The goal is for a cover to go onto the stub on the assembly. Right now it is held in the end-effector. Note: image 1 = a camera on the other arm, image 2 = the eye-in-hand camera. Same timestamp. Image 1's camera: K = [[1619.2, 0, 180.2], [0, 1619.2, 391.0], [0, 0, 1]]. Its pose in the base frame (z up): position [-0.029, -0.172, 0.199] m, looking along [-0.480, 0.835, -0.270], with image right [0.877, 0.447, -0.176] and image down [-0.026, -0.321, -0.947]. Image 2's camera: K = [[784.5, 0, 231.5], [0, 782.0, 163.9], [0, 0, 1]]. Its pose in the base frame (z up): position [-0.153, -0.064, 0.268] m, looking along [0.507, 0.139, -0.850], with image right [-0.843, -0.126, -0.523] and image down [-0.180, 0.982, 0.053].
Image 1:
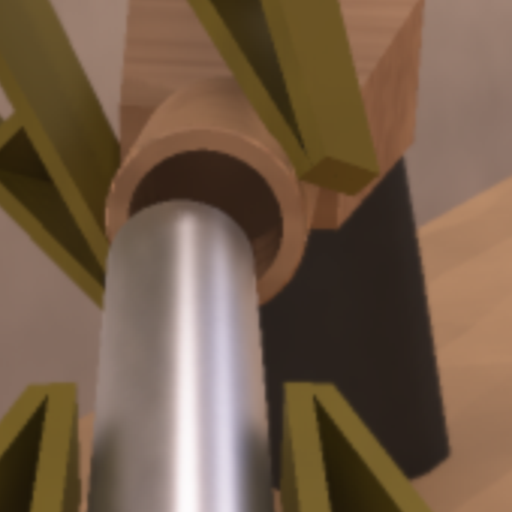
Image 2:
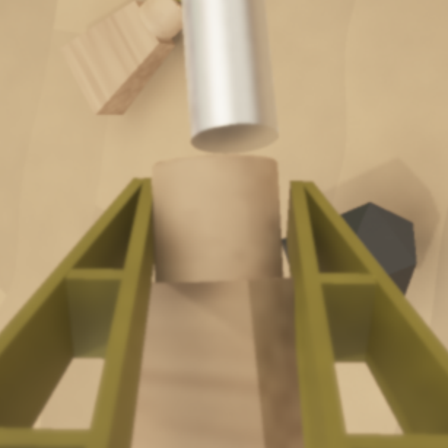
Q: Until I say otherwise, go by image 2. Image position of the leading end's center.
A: (214,163)
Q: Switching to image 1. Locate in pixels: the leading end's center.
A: (204,225)
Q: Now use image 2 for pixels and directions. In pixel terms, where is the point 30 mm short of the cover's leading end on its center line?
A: (223,379)
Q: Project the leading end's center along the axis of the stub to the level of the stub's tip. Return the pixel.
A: (213,140)
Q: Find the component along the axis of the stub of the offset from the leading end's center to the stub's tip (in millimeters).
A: 3 mm
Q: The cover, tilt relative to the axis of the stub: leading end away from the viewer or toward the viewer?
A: toward
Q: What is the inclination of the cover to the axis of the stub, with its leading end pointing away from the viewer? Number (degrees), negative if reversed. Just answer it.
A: -11
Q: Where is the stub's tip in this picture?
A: (234,139)
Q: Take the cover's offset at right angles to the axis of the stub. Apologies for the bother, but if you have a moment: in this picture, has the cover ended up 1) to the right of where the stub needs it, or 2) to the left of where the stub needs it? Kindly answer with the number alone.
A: 2
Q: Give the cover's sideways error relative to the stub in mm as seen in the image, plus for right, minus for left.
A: -3 mm
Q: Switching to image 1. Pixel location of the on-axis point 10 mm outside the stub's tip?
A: (180,216)
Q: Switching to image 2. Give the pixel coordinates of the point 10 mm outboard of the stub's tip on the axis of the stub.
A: (240,206)
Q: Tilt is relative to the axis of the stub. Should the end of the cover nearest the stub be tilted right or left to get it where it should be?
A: left
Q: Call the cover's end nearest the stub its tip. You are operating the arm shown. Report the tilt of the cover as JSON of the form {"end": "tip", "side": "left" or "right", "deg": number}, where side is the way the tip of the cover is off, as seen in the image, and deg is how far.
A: {"end": "tip", "side": "right", "deg": 2}
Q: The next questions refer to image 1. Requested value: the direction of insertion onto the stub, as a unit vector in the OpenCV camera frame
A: [0.00, 0.53, -0.85]
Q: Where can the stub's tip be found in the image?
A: (180,267)
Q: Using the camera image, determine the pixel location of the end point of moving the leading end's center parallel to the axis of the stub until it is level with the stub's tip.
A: (205,243)
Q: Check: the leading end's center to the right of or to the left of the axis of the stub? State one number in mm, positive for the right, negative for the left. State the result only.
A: 2
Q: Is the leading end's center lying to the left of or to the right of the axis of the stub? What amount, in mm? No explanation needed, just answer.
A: right, 2 mm
